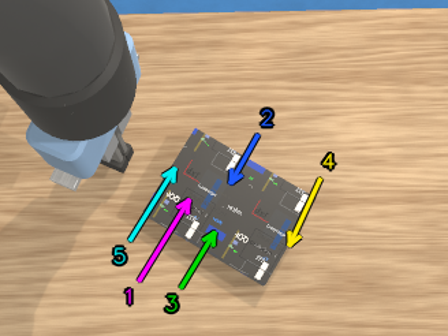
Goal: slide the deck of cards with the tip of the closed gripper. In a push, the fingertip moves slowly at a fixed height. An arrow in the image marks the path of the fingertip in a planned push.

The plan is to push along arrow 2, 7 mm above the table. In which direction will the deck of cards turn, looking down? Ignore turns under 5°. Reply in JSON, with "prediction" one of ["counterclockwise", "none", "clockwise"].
{"prediction": "counterclockwise"}
